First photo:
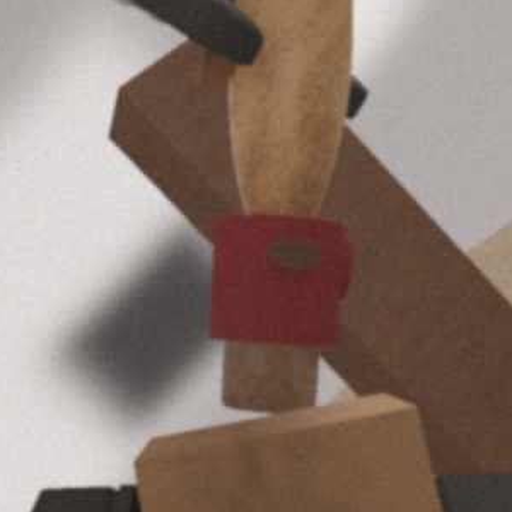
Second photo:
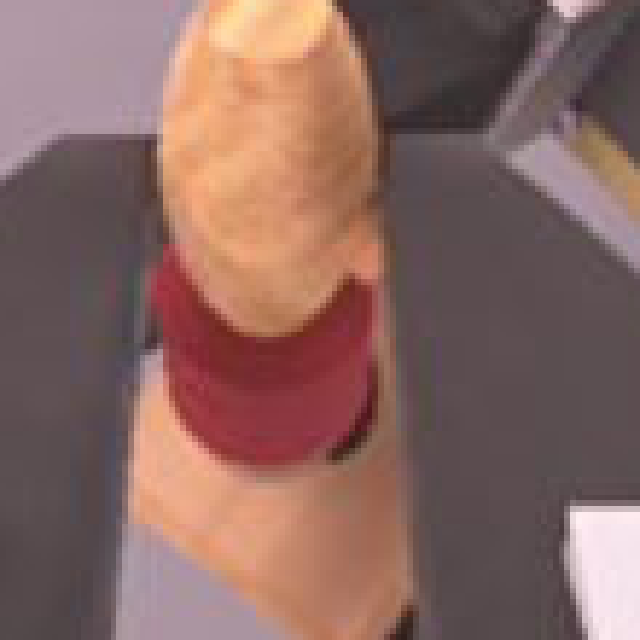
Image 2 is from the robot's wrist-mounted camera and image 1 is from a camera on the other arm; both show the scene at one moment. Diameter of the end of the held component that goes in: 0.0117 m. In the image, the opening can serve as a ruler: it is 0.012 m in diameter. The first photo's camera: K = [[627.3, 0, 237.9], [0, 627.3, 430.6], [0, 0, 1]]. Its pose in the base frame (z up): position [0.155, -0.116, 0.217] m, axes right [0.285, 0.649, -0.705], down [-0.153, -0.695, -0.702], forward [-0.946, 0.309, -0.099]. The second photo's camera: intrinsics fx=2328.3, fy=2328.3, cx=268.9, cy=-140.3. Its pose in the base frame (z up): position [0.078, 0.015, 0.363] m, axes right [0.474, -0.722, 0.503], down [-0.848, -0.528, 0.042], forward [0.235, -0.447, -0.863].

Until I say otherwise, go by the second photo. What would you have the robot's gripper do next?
Tilt the held component's back end 21.2° down in the image, pivoting on its leading end. Move the held component 0.003 m right and 0.002 m up in the image. Then slide it straight in.
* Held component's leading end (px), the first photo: (267, 407)
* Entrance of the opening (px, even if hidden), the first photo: (268, 430)
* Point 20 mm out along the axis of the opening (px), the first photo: (233, 266)
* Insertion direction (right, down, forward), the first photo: [0.21, 0.97, -0.10]
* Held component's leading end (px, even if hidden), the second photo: (267, 413)
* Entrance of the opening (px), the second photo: (305, 389)
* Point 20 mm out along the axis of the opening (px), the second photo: (309, 375)
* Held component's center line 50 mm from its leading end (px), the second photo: (266, 74)
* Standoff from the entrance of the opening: 0.003 m
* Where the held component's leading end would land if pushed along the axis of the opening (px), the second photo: (267, 414)
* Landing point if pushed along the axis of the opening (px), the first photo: (272, 431)
